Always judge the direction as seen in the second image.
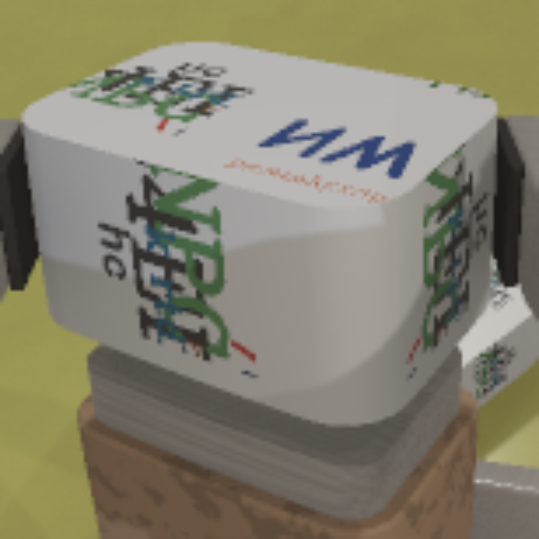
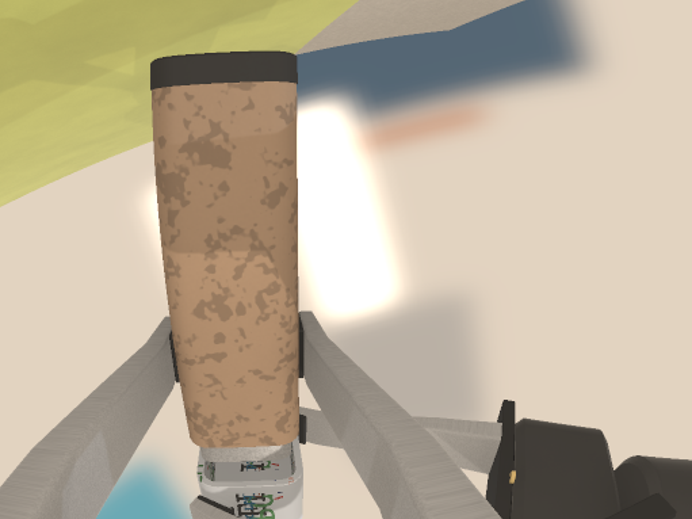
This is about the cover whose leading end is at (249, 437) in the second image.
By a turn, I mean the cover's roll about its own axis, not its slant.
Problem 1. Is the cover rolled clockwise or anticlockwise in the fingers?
Anticlockwise
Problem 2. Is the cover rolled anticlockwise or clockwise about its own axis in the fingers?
Anticlockwise
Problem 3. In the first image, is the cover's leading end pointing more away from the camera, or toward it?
Away
